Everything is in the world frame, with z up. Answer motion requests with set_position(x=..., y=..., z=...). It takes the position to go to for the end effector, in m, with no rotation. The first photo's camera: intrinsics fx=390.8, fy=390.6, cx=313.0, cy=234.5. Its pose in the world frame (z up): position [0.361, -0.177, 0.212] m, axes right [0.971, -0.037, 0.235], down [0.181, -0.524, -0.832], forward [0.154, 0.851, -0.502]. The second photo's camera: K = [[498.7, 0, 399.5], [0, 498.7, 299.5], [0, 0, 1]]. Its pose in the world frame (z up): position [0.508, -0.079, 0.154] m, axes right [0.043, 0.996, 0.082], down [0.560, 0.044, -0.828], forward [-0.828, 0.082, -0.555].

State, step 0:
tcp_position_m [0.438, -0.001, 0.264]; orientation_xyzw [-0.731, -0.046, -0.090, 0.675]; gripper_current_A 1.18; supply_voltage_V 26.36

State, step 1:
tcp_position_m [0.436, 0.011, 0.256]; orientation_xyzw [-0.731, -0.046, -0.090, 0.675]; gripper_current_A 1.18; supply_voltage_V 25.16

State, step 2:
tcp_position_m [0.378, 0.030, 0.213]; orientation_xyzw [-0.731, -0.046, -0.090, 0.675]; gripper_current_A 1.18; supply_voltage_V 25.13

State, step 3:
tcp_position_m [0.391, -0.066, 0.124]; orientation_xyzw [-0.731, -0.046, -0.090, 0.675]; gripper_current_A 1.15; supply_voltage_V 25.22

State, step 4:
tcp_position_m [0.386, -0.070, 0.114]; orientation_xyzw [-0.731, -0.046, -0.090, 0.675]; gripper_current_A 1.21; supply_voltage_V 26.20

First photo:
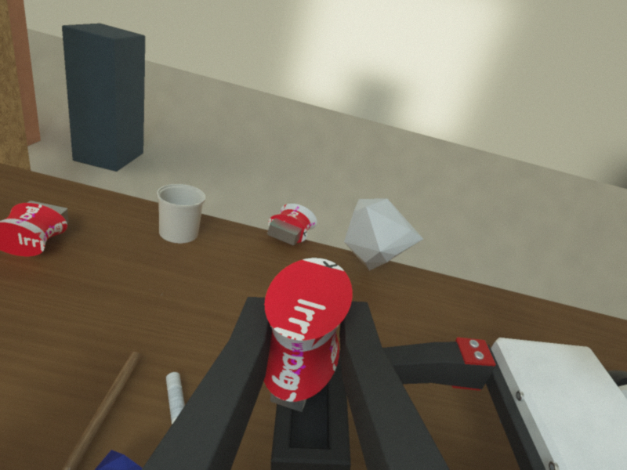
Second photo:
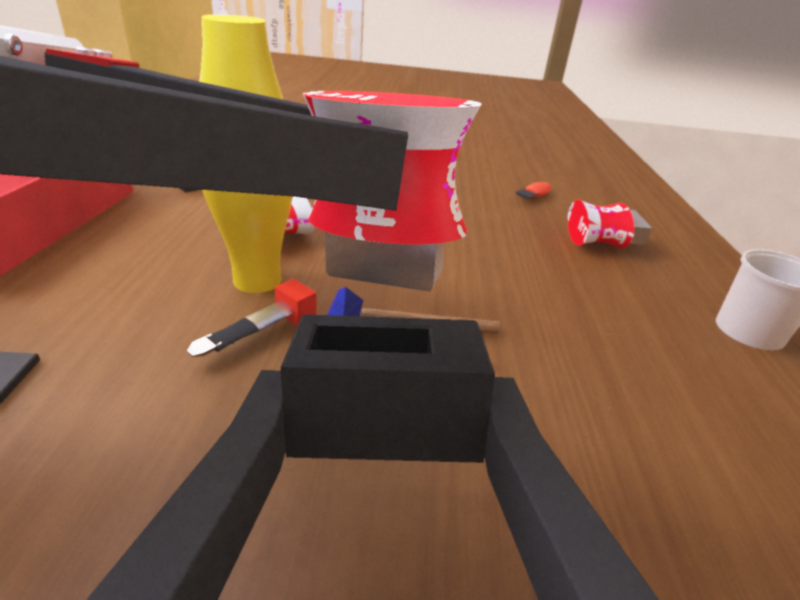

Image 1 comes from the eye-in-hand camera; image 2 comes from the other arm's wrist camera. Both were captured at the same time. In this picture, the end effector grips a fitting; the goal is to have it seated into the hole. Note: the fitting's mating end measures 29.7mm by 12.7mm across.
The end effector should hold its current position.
set_position(x=0.386, y=-0.070, z=0.114)
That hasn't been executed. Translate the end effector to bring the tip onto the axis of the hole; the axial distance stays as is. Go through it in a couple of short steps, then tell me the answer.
Now at [0.386, -0.070, 0.114]
Move by [0.006, -0.003, 0.001]
x: 0.386 + 0.006 = 0.392
y: -0.070 - 0.003 = -0.073
z: 0.114 + 0.001 = 0.115
So: set_position(x=0.392, y=-0.073, z=0.115)
